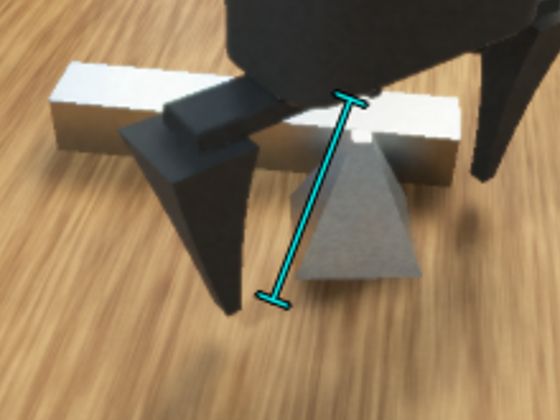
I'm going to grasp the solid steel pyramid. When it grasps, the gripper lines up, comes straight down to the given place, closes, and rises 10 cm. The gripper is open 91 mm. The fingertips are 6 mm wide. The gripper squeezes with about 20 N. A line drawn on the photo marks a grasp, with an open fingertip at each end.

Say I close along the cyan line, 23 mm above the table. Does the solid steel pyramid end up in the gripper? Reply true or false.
false
